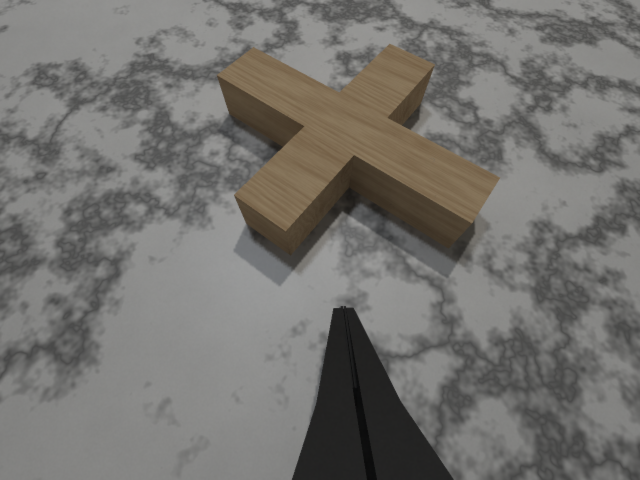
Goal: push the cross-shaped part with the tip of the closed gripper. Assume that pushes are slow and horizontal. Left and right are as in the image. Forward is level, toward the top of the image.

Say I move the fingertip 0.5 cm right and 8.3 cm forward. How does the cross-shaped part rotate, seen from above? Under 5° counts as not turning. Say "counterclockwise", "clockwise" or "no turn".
no turn

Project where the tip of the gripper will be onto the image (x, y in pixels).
(347, 143)

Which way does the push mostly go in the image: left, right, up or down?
up

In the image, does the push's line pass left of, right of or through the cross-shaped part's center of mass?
Through it
